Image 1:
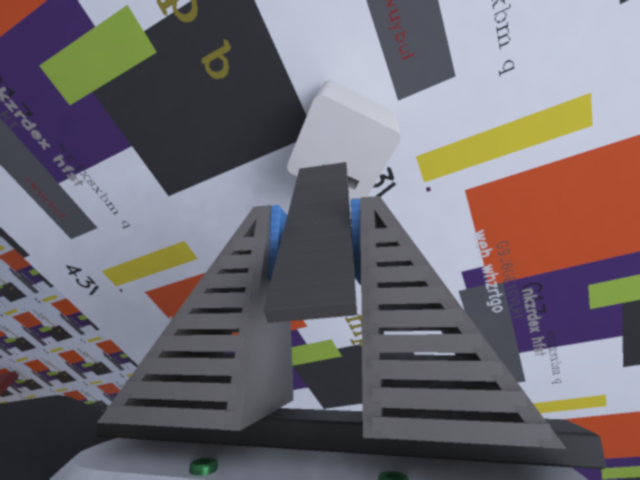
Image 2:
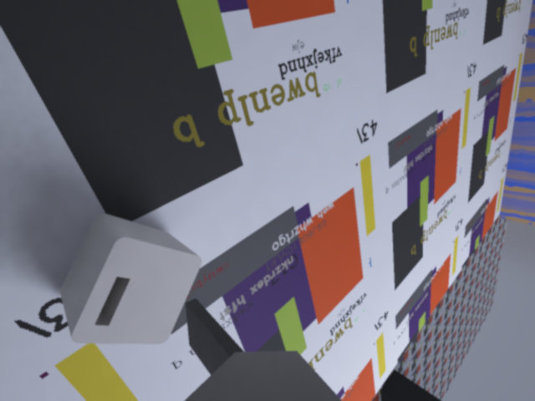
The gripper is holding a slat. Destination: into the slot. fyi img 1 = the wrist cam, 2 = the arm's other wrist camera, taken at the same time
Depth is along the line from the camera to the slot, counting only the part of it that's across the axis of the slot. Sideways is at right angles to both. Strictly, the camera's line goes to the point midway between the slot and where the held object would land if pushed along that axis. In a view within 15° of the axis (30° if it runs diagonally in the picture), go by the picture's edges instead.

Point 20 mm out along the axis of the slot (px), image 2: x=128, y=330
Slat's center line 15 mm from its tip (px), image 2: x=216, y=351
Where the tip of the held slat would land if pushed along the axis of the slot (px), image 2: x=157, y=281
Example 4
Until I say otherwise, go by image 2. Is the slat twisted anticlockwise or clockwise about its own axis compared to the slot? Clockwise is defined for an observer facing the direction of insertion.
Anticlockwise
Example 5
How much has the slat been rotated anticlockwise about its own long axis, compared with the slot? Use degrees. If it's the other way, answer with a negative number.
33
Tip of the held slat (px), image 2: x=192, y=321
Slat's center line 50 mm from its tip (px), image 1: x=316, y=242
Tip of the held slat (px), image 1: x=323, y=169
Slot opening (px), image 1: x=339, y=177
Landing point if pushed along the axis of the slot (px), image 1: x=331, y=142
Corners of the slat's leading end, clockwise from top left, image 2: x=185, y=302, x=195, y=297, x=198, y=339, x=188, y=344
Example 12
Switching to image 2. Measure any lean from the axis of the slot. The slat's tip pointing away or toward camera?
toward
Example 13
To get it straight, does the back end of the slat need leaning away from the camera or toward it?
Toward the camera
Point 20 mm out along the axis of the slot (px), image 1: x=335, y=196
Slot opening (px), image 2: x=112, y=301
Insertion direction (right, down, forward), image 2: [-0.64, -0.21, 0.74]
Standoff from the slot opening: 32 mm
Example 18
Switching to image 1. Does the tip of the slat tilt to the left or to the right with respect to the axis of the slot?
Left
